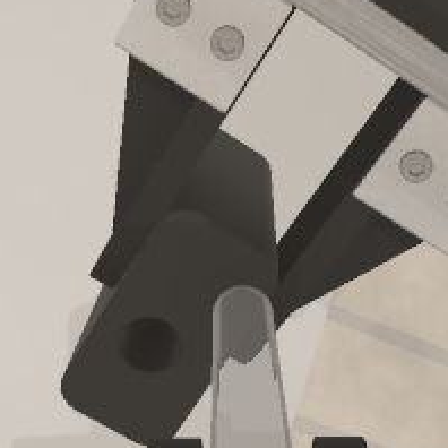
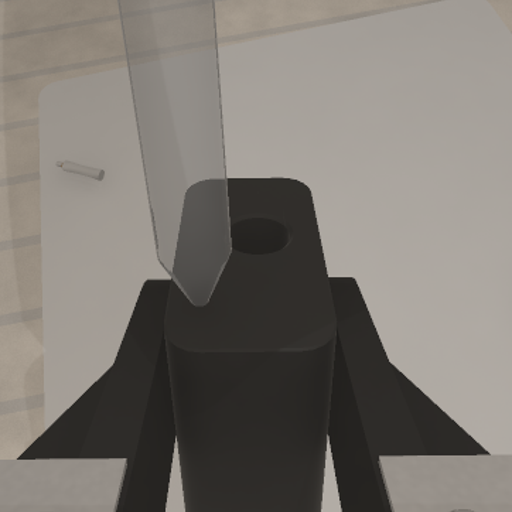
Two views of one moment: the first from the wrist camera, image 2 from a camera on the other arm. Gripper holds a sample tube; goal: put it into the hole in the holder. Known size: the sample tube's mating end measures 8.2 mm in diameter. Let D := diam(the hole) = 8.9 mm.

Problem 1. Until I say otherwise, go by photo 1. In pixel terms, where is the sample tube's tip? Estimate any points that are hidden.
(241, 294)
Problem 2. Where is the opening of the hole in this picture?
(149, 346)
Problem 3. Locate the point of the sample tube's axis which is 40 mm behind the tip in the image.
(249, 430)
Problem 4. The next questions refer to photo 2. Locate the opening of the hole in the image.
(257, 232)
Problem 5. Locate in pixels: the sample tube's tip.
(199, 300)
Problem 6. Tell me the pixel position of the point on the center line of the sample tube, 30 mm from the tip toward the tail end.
(171, 48)
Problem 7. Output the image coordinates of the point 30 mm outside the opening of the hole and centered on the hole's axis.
(256, 13)
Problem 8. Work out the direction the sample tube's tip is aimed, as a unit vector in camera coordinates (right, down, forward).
[0.05, 0.85, 0.52]
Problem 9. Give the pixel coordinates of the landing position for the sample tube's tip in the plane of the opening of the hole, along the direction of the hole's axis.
(200, 306)
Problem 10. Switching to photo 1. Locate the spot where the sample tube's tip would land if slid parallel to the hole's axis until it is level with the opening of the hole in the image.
(241, 292)
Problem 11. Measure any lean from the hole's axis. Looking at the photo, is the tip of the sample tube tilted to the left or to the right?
To the left.
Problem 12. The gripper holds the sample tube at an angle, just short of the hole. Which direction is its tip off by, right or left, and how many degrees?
Left, 2 degrees
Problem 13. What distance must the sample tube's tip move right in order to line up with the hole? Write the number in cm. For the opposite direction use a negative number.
-1.2
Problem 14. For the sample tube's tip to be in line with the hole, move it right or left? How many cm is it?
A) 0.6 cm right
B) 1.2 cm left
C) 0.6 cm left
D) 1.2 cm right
B
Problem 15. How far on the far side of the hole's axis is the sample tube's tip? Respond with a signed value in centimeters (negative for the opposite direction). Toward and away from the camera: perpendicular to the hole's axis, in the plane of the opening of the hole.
-1.1
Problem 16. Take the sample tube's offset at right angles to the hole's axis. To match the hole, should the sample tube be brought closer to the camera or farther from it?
Farther
